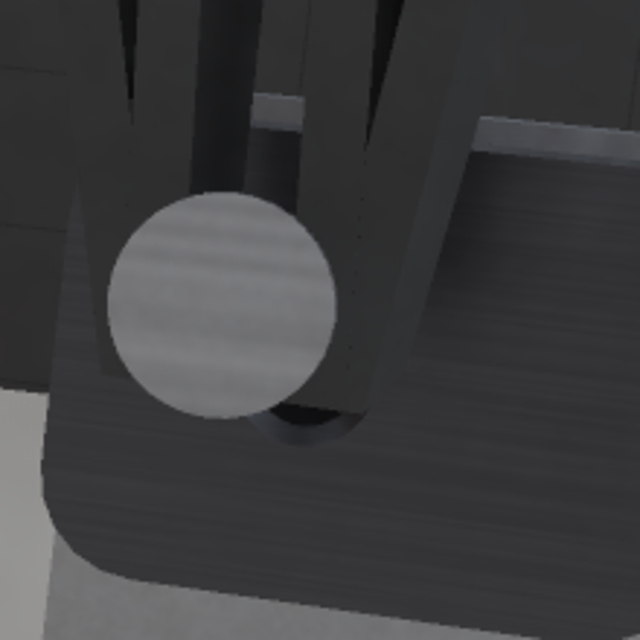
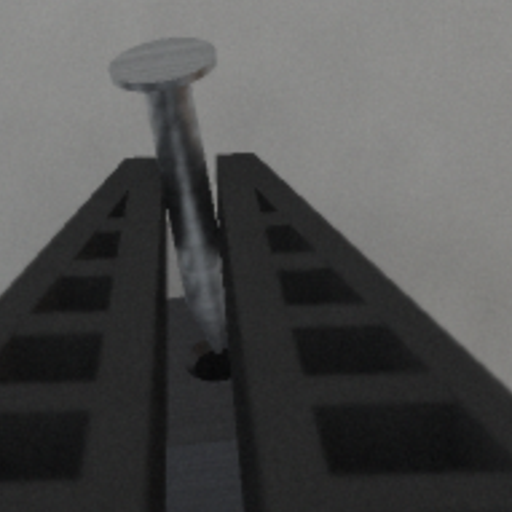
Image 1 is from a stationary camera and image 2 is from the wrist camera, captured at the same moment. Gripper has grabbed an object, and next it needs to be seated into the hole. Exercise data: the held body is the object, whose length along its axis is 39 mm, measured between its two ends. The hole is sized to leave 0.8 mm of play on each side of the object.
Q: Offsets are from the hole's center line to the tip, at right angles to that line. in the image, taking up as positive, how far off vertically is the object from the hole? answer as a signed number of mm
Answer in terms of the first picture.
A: +7 mm
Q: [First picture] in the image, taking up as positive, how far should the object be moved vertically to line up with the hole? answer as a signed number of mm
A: -7 mm
